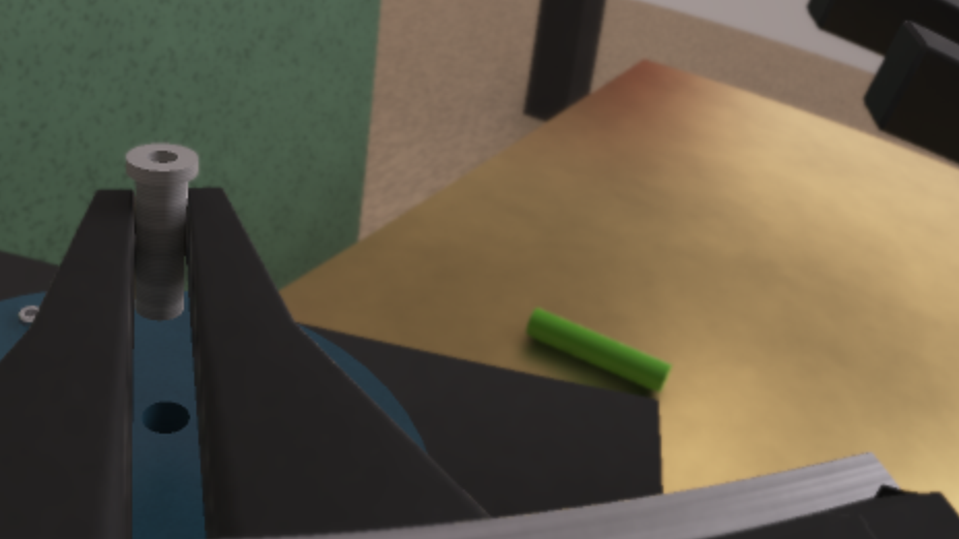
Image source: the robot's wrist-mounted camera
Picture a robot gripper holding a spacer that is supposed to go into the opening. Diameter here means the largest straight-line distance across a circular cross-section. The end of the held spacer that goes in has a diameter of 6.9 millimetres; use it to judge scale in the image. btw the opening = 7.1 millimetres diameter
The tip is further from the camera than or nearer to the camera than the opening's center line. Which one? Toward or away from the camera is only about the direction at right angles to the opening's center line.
further
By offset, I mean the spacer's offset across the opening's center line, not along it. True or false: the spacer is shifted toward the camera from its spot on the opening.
False
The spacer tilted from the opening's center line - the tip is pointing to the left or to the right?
left
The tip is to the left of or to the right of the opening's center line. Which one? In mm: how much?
0 mm
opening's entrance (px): (165, 417)
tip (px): (159, 307)
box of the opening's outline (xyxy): [141, 401, 189, 433]
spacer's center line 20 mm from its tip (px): (161, 176)
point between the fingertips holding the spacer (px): (160, 216)
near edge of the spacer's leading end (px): (159, 320)
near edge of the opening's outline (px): (166, 433)
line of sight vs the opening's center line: 48°
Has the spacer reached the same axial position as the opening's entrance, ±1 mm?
no
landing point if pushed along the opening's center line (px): (162, 395)
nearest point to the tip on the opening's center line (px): (162, 327)
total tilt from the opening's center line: 3°
